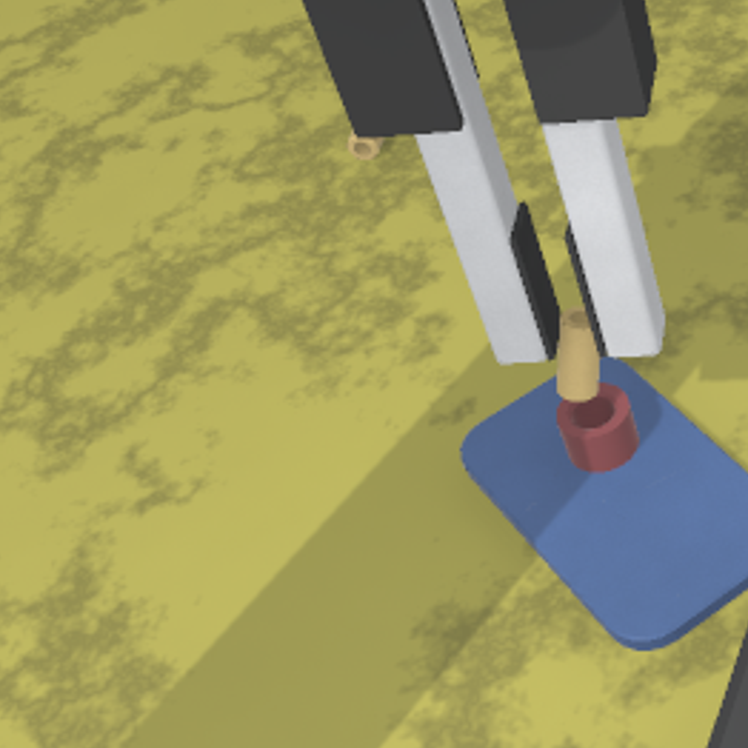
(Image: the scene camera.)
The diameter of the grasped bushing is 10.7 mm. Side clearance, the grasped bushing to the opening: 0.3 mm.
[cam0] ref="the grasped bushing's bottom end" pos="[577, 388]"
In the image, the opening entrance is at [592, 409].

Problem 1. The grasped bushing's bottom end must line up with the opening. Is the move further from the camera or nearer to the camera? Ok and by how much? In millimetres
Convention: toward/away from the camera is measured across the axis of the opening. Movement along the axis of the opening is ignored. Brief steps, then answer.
Lower end at [577, 388], opening at [592, 409]
Gap along the axis ≈ 6.0 mm
Pushed straight in, it lands at [582, 404]
Its miss has a component of 8.3 px further from the camera
Scale that way ≈ 2.72 px/mm
Offset = 8.3 / 2.72 = 3.1 mm
Answer: 3.1 mm nearer
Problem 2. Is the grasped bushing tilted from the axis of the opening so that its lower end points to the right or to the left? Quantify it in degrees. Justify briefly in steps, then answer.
Lower end at [577, 388]
20 mm back along its center line: [581, 324]
If it were straight, that would be at [559, 333]
The difference has a component of 23.3 px to the right
At about 4.03 px/mm, that's 23.3 / 4.03 = 5.8 mm
Its upper end leans asin(5.8 / 20) = 17° that way, so its lower end points to the left
Answer: 17° left
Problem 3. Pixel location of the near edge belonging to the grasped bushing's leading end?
[581, 401]
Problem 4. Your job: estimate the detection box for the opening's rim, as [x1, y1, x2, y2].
[571, 394, 613, 426]
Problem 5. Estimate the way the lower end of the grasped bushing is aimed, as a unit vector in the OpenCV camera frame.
[-0.11, 0.83, 0.55]
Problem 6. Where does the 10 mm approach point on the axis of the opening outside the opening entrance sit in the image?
[584, 383]
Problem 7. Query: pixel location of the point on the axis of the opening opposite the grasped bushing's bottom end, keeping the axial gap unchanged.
[587, 394]
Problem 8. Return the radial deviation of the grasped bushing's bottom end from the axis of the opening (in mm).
3.7
